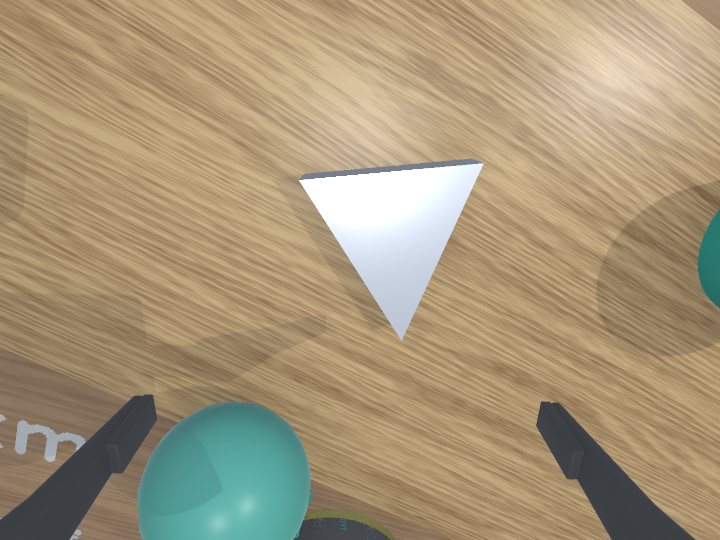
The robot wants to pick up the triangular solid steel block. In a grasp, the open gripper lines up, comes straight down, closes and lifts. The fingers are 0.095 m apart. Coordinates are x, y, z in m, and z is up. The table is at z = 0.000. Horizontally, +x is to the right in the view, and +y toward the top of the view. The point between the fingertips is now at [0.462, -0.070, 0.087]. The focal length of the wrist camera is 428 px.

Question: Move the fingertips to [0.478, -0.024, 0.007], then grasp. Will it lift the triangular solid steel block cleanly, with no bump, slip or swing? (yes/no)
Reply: yes

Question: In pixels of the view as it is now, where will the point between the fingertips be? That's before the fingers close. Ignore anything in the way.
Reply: [391, 176]

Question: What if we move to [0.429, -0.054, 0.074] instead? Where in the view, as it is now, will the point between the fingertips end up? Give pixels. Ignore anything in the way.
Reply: [226, 325]

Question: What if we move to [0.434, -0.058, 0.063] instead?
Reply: [254, 319]
